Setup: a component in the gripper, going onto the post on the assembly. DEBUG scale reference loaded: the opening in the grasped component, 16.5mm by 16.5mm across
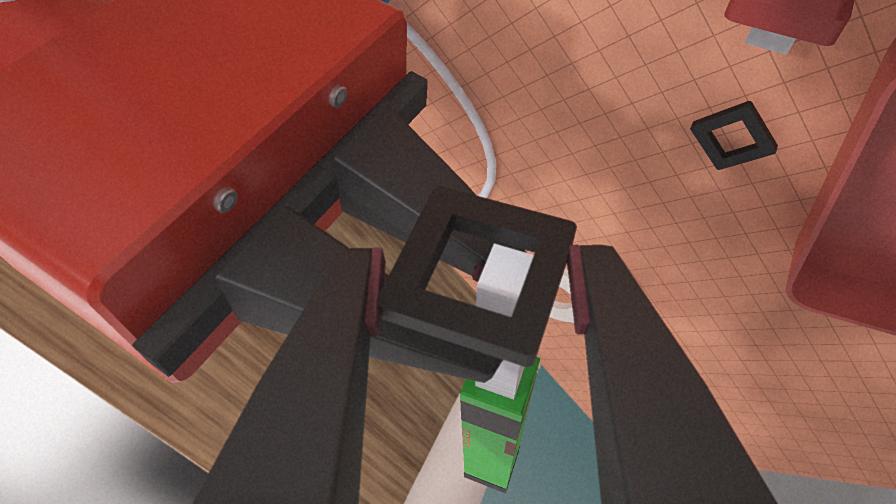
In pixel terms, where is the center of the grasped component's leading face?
[479, 277]
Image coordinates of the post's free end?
[511, 272]
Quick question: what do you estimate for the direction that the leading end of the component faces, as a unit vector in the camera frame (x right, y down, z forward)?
[0.05, 0.56, 0.83]
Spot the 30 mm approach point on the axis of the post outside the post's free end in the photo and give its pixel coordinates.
[523, 157]
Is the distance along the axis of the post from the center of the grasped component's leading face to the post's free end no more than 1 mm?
Yes
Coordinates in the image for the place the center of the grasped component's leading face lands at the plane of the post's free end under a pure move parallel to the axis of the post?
[479, 277]
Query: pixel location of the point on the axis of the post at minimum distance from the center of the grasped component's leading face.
[511, 271]
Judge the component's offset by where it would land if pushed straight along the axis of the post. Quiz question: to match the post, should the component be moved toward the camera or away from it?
Away from it
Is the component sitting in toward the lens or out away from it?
in
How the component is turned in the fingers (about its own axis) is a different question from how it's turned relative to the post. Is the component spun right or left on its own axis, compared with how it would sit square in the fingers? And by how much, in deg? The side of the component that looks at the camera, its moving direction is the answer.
Left, 20 degrees
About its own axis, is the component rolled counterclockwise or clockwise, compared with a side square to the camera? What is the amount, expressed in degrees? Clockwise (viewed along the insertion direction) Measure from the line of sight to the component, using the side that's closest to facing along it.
Clockwise, 19 degrees
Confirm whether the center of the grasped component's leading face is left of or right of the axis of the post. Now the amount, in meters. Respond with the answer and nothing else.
Left, 0.0056 m
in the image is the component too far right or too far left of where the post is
too far left
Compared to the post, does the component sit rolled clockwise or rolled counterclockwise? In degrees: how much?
0 degrees
